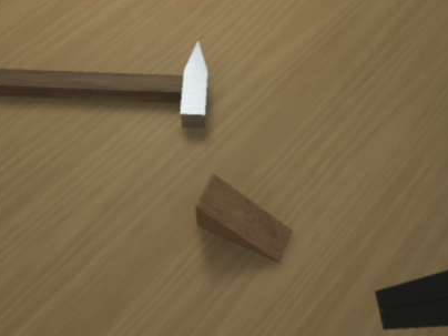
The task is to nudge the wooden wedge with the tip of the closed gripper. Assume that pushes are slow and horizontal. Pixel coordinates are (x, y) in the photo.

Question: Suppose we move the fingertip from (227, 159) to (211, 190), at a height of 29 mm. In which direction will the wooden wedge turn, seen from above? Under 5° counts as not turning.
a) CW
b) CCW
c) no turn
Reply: b
